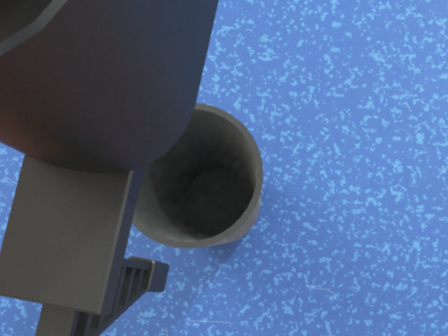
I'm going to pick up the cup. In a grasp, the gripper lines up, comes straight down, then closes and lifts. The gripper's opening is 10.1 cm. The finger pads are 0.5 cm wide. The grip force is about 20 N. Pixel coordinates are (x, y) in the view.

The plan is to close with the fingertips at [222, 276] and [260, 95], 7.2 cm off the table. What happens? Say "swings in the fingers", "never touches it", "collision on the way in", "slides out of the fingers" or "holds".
slides out of the fingers
